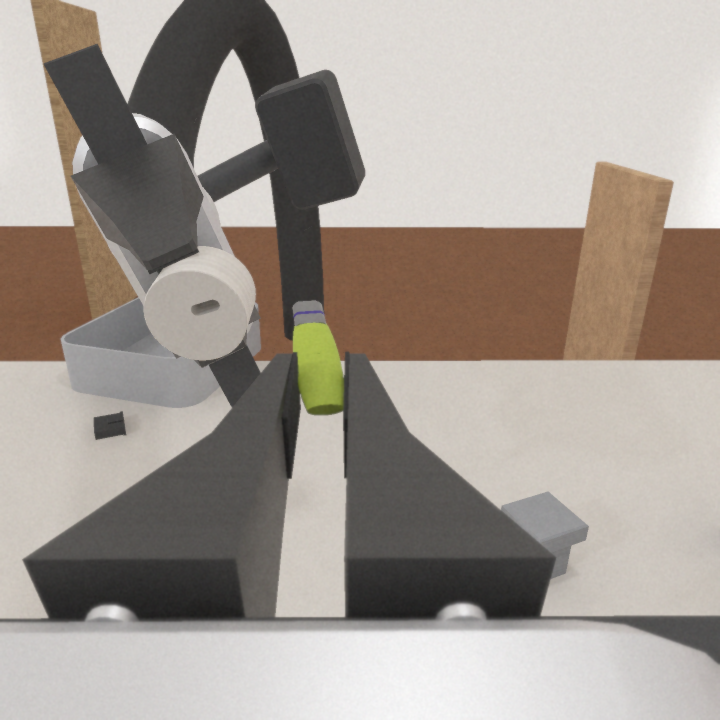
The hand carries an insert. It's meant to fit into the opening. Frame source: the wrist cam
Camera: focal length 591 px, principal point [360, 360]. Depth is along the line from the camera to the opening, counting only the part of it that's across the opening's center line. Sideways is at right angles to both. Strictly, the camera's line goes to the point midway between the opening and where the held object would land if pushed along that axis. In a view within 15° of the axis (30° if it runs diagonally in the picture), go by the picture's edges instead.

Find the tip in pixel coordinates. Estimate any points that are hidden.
[307, 305]
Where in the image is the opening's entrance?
[205, 307]
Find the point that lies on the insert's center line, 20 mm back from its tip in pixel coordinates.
[313, 341]
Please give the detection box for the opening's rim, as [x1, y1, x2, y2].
[190, 299, 219, 315]
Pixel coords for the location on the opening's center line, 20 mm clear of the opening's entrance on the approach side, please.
[186, 348]
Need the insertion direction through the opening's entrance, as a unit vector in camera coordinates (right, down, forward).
[-0.01, -0.53, 0.85]
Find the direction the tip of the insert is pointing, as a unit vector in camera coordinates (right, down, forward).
[-0.15, -0.48, 0.86]
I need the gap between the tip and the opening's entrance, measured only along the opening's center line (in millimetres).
2.0
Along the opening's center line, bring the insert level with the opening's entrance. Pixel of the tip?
[307, 301]
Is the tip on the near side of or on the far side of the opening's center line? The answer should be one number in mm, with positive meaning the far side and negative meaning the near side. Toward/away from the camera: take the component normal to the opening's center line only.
-10.7
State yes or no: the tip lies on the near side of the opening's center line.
Yes
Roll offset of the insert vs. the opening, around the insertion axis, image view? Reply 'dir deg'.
cw 18
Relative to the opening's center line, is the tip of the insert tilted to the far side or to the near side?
Far side
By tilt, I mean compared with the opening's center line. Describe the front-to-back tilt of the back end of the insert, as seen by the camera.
Leaning toward the camera
